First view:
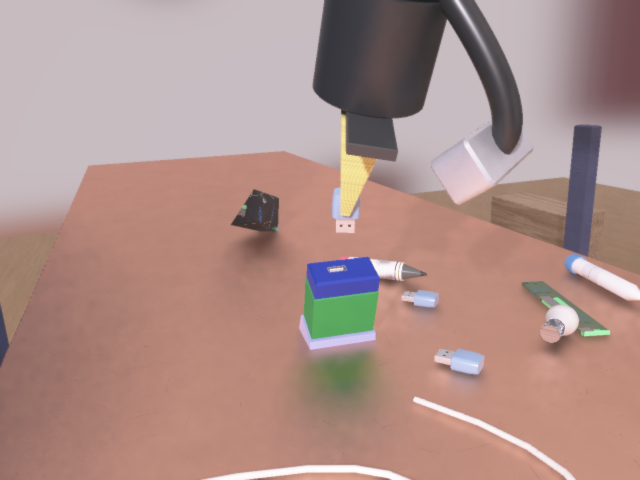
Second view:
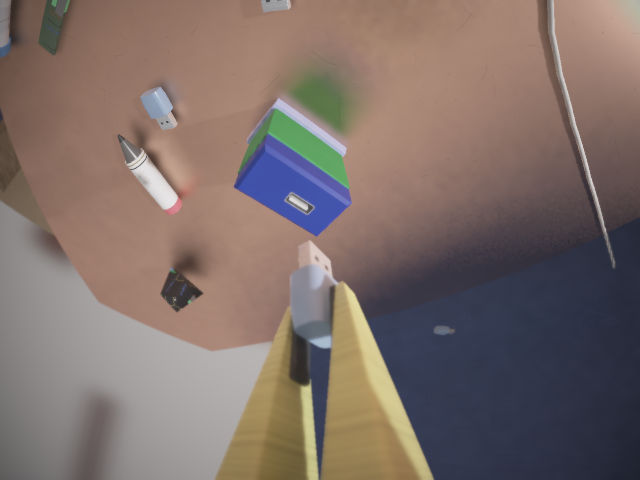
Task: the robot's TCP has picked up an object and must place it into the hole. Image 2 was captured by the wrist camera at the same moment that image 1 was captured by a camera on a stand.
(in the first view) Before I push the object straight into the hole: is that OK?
No. Swing the object's rear end 2.7 degrees right, pivoting on its leading end. Turn it 16.2 degrees counterclockwise, as seen from its rear end. Shift the object 2.9 mm left and 8.1 mm away from the camera. Then slide it straight in.
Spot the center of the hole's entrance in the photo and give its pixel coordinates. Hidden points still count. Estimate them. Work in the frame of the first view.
[337, 268]
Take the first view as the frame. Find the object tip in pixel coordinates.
[345, 230]
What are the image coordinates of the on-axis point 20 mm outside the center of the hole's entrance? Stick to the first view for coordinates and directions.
[339, 245]
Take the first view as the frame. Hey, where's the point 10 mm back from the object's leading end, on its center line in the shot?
[345, 218]
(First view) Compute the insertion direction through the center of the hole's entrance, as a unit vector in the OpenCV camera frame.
[-0.05, 0.81, 0.58]
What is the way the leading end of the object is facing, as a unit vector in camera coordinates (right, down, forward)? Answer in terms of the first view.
[-0.01, 0.81, 0.59]
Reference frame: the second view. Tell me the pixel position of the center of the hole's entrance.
[299, 203]
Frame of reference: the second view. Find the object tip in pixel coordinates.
[314, 253]
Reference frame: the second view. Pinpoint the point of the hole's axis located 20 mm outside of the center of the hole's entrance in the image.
[299, 233]
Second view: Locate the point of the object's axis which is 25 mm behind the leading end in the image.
[320, 320]
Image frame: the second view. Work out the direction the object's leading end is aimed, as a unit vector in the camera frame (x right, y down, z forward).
[-0.08, -0.68, 0.73]
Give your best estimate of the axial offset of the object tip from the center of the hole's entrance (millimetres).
38.3 mm
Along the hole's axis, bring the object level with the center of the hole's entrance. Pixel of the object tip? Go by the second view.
[311, 190]
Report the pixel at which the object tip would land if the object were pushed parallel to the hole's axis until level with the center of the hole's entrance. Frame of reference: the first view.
[340, 276]
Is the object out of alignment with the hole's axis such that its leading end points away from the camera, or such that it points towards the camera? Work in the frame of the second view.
towards
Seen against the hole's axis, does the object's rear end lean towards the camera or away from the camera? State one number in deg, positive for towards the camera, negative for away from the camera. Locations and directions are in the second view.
-1.9
